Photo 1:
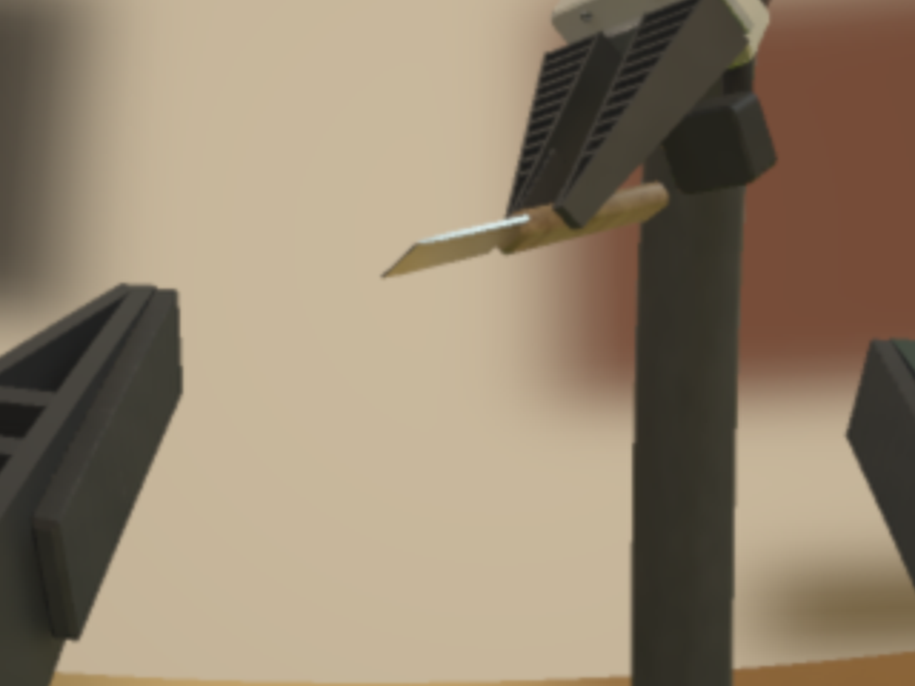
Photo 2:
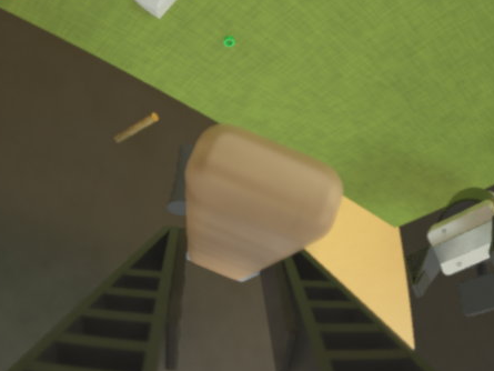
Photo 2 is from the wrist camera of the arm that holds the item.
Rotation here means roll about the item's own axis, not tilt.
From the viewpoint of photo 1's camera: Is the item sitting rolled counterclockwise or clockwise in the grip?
counterclockwise
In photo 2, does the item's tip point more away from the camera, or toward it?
away
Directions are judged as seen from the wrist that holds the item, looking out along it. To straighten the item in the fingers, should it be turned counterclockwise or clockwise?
counterclockwise
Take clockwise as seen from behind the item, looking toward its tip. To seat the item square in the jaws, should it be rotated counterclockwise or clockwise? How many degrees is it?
19 deg counterclockwise
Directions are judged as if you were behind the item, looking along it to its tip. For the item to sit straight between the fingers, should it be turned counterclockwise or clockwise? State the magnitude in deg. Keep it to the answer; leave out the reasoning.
19 deg counterclockwise
